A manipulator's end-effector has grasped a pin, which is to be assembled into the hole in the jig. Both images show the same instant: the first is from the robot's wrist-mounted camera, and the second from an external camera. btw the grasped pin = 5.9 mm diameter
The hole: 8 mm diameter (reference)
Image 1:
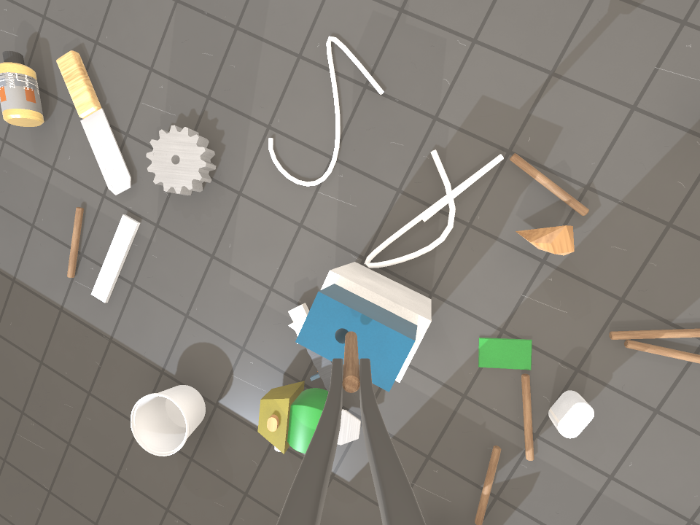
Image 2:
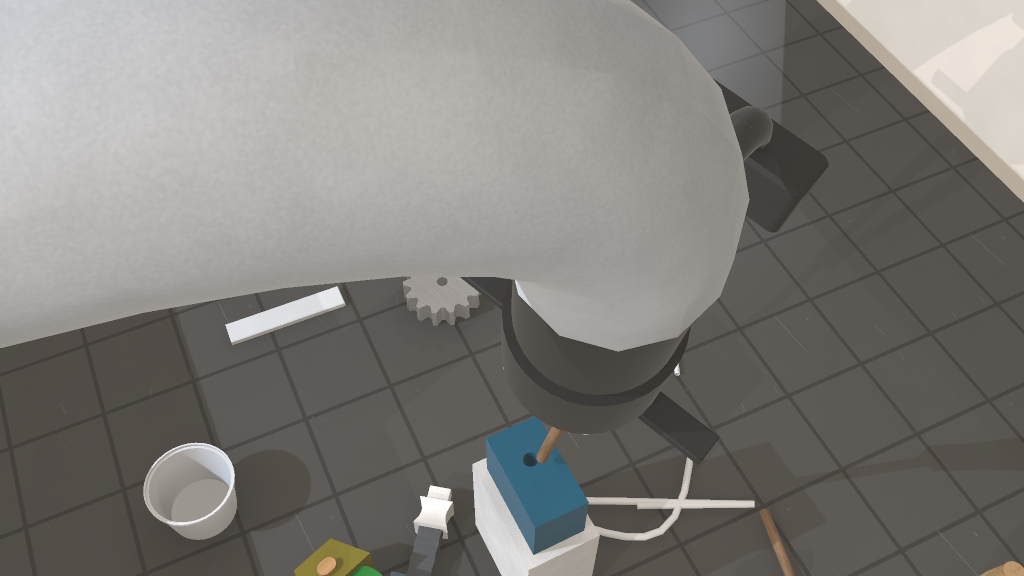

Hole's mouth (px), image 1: (342, 336)
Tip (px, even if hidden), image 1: (351, 336)
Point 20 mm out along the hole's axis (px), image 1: (333, 346)
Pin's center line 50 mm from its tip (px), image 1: (351, 369)
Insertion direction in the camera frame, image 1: [0.19, -0.08, 0.98]
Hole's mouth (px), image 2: (530, 459)
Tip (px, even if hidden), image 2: (541, 458)
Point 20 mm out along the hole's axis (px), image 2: (531, 441)
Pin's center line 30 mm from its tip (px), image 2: (553, 436)
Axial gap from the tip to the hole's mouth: 6 mm
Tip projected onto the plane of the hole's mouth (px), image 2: (541, 463)
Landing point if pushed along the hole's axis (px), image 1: (353, 333)
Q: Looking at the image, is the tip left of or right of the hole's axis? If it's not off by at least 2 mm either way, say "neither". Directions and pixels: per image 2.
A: Right
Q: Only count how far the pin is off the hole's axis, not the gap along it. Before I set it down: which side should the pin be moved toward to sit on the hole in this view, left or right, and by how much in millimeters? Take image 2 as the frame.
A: Left, 6 millimeters
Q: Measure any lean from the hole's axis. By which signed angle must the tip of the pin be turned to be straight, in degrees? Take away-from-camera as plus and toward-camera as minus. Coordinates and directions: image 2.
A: -6°
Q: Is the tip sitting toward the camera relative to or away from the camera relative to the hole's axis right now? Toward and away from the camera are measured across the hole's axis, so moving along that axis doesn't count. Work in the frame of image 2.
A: Toward
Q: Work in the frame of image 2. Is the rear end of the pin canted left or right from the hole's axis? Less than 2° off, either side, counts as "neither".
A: Right
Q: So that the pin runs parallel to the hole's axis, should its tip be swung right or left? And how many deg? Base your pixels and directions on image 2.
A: Right, 10°
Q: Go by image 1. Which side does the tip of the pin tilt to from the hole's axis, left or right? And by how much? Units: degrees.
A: Left, 11°
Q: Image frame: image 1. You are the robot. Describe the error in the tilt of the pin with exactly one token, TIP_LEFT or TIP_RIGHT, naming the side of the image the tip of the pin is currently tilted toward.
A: TIP_LEFT
